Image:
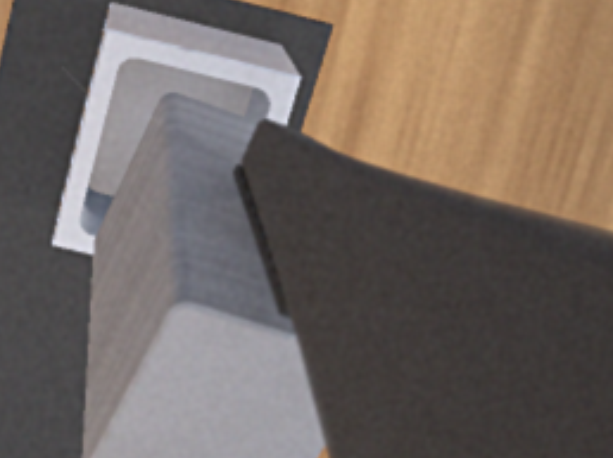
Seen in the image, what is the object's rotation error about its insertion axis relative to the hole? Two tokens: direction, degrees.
clockwise 8
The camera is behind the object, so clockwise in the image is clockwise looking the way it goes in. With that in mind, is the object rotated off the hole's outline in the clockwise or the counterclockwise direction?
It's rotated off in the clockwise direction.
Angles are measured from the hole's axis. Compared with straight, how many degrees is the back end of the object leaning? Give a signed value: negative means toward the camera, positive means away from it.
+14°
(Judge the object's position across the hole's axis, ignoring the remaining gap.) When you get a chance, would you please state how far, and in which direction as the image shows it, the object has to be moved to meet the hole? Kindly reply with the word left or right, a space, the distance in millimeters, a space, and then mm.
left 3.4 mm
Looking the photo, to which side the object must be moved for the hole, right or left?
Left
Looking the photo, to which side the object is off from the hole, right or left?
Right
